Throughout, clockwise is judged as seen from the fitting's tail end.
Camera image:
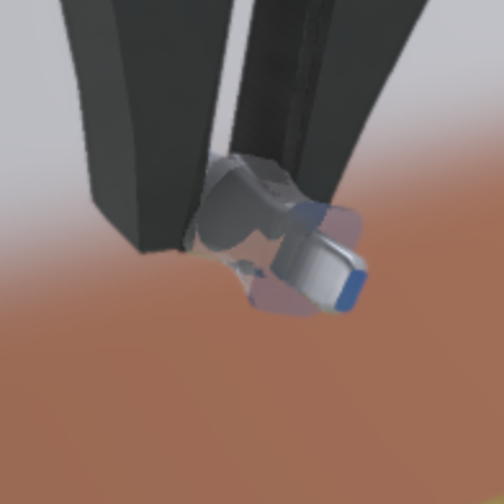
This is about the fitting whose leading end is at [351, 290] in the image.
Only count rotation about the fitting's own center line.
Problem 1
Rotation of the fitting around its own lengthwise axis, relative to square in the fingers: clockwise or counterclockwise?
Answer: Counterclockwise
